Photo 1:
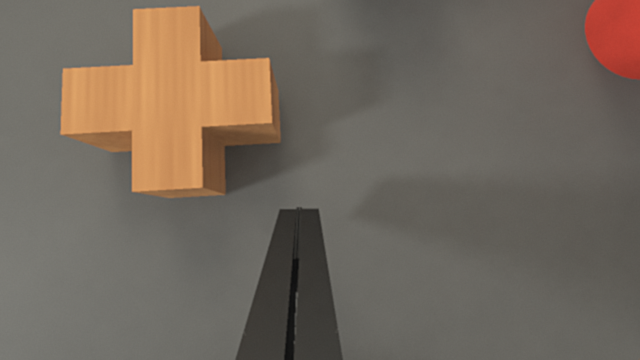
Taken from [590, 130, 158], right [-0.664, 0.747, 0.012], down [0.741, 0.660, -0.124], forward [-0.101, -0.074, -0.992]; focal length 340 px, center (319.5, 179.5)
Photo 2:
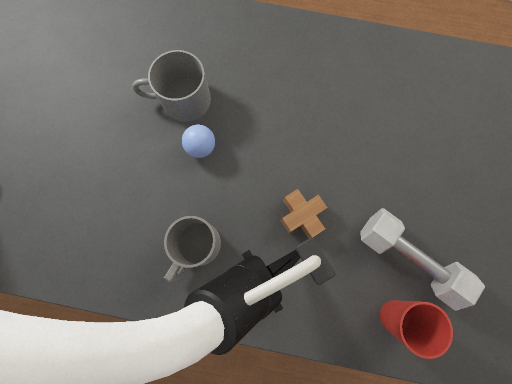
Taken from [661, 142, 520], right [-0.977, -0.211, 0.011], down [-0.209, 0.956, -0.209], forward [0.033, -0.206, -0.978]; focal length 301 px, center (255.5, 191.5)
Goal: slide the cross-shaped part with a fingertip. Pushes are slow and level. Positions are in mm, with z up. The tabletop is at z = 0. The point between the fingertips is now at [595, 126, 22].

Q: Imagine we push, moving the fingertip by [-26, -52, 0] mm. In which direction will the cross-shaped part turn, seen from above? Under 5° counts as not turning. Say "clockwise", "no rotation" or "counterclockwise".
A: counterclockwise
